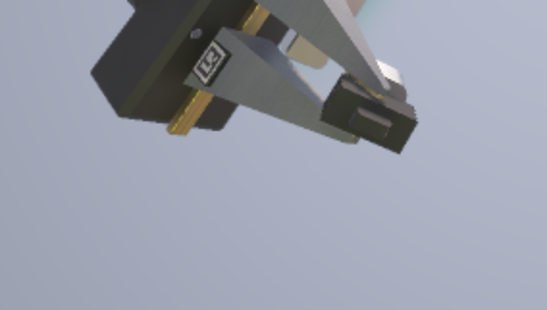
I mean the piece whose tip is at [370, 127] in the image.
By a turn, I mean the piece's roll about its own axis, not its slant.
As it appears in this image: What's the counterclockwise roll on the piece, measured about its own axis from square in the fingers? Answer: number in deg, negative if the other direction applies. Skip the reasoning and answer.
0
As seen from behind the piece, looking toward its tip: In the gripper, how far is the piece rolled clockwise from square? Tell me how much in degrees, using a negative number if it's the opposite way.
0
